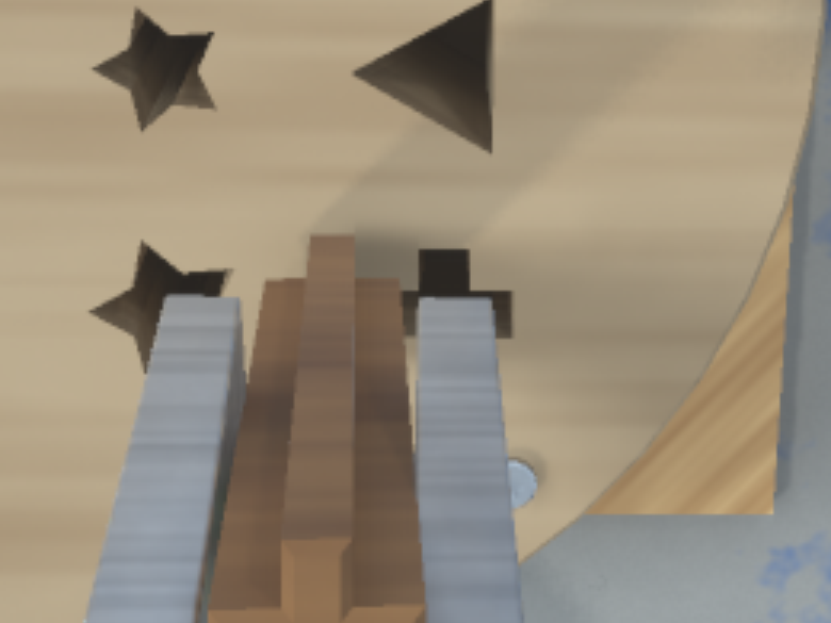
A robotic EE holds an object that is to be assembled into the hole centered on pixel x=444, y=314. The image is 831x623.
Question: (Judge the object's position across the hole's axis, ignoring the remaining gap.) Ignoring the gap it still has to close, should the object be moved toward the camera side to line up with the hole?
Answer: No
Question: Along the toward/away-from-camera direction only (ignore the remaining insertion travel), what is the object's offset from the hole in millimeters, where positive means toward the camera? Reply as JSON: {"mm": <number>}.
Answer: {"mm": 2}
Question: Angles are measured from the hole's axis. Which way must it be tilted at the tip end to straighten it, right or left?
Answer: right
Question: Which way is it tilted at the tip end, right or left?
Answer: left
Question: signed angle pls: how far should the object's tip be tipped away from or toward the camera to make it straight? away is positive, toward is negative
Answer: -6°
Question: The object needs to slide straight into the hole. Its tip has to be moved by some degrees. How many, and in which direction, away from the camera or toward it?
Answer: 6 degrees, toward the camera.
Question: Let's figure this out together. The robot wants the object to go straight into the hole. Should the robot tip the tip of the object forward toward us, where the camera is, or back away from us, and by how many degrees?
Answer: Forward toward us, 6 degrees.
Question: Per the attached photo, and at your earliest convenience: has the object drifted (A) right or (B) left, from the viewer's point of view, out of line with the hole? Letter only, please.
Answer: B
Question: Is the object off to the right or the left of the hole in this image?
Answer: The left
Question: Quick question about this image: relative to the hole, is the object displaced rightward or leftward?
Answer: It's displaced leftward.
